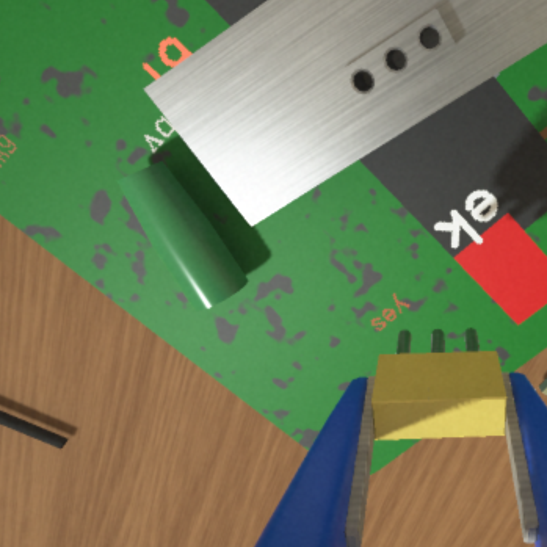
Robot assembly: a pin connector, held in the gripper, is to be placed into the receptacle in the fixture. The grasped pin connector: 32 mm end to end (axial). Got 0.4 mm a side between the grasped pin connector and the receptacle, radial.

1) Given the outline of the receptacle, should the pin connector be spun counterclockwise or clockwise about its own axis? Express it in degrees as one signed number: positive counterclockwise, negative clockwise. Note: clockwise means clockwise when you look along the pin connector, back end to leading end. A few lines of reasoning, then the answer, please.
Across its leading end, its midline runs from (398, 335) to (476, 333)
Matched to the receptacle, that would run from (404, 352) to (471, 316)
So it's rolled about 30° clockwise
Answer: 30

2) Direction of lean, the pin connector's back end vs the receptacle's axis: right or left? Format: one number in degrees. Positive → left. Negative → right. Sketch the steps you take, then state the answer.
Leading end at (437, 334)
30 mm back along its center line: (439, 413)
If it were straight, that would be at (436, 413)
The difference has a component of 3.7 px right
At about 5.22 px/mm, that's 3.7 / 5.22 = 0.7 mm
Its back end leans asin(0.7 / 30) = 1° that way, so its leading end points left
Answer: -1

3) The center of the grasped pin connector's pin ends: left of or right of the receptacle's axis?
Right

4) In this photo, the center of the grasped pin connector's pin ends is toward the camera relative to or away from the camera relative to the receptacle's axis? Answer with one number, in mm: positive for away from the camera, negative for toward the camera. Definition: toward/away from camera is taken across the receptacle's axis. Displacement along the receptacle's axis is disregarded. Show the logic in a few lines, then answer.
Leading end at (437, 334), receptacle at (395, 60)
Gap along the axis ≈ 3.2 mm
Pushed straight in, it lands at (437, 327)
Its miss has a component of 254.4 px away from the camera
Scale that way ≈ 4.29 px/mm
Offset = 254.4 / 4.29 = 59.3 mm
Answer: 59.3

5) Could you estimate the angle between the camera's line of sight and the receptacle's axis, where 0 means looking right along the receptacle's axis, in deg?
5
